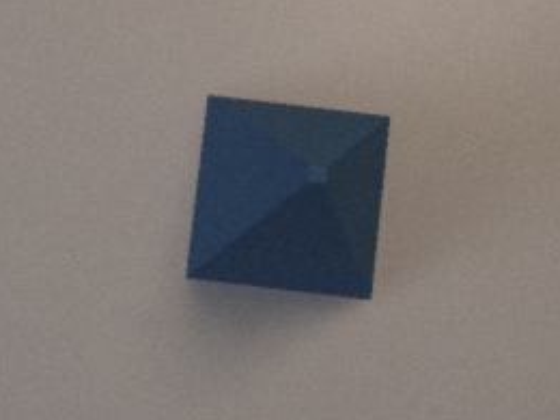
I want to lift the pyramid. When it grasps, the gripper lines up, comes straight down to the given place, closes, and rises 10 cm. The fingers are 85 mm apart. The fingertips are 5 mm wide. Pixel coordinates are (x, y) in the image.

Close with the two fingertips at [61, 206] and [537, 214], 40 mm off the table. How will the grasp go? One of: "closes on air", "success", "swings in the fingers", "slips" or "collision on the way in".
success
